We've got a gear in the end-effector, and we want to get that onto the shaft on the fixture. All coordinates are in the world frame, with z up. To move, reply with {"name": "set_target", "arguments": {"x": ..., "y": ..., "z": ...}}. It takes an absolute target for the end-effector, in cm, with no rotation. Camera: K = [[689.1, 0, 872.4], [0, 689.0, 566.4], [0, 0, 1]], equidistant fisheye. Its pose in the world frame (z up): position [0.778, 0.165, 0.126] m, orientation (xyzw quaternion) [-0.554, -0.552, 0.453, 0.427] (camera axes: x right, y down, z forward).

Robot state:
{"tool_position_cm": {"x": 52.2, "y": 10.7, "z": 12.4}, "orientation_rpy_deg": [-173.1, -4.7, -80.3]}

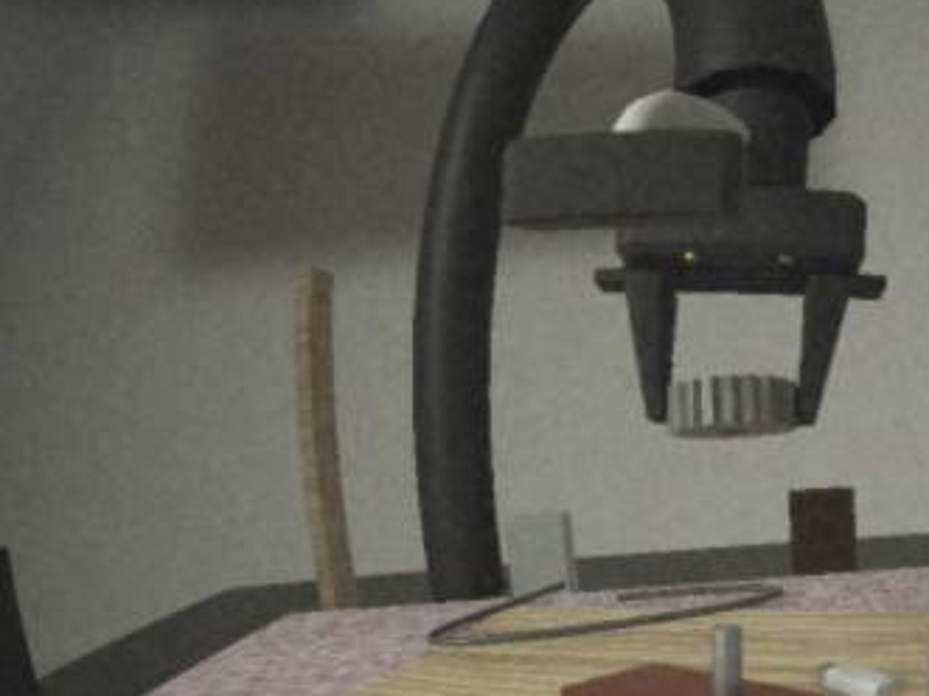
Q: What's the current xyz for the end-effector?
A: {"x": 52.2, "y": 10.7, "z": 12.4}
